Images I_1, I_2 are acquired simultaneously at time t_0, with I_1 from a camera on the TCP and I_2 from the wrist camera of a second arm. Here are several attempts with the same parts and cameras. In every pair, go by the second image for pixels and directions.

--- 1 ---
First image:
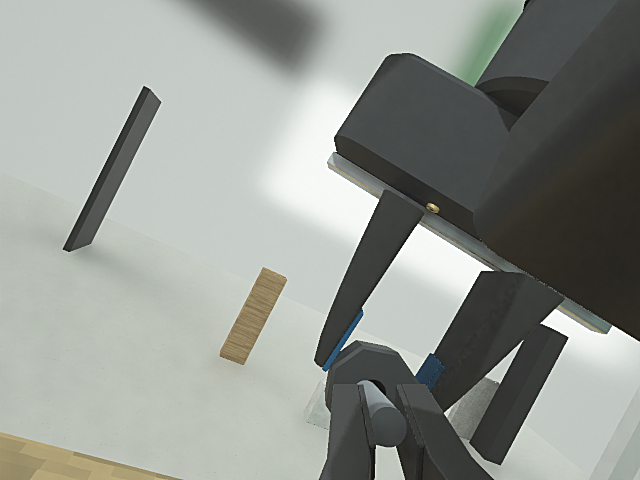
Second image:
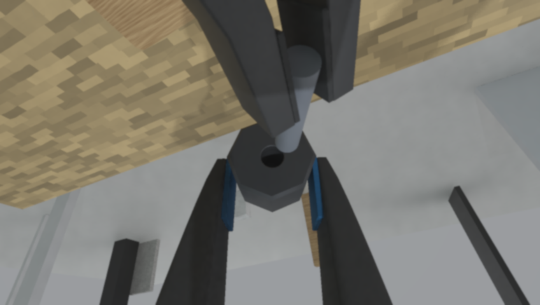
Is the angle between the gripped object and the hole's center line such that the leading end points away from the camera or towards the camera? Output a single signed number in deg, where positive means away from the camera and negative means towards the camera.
2.1
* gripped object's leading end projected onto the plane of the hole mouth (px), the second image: x=285, y=155

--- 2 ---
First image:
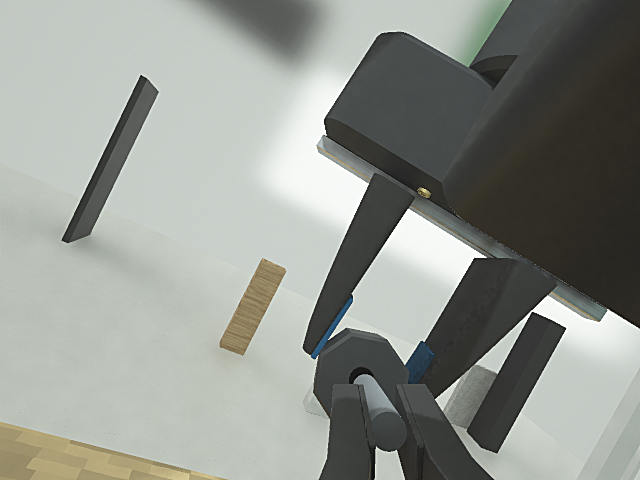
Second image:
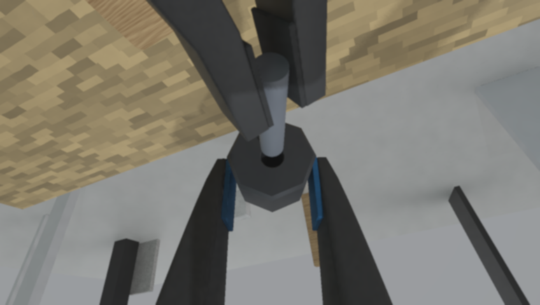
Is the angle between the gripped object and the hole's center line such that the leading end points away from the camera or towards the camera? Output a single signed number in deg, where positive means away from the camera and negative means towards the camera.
0.0
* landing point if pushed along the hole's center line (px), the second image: x=272, y=156

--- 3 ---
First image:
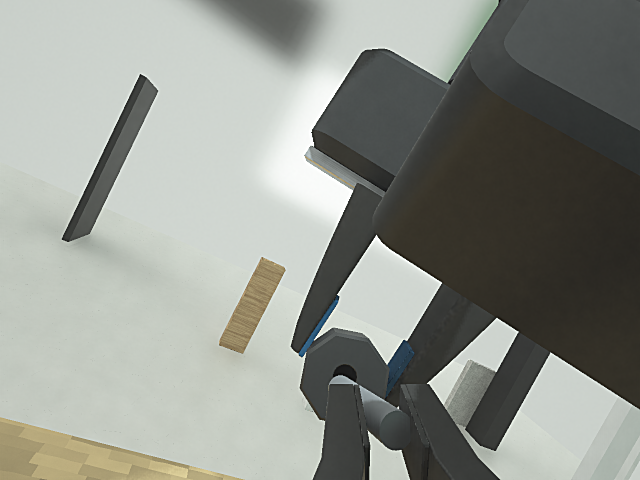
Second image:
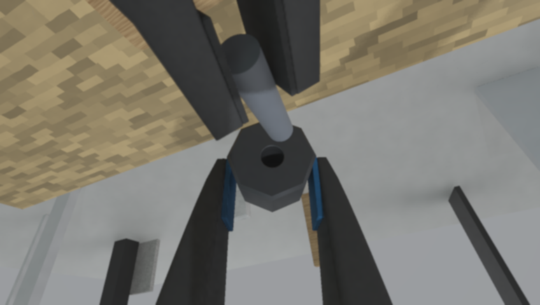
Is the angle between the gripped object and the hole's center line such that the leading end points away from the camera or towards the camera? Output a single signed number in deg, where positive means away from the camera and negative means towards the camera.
9.1
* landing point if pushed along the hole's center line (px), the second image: x=279, y=153

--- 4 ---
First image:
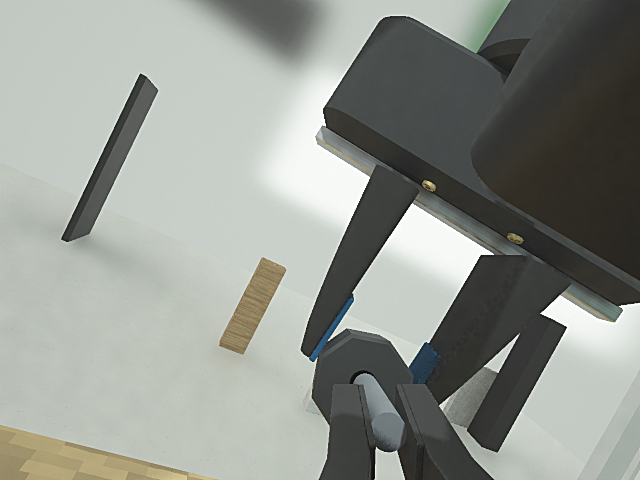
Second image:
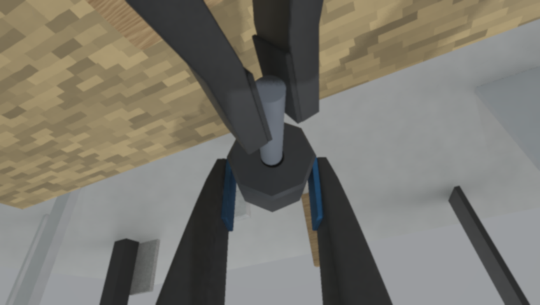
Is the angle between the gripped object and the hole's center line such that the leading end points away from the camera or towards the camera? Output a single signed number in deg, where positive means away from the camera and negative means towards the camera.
-0.4
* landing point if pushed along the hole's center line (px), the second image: x=271, y=157
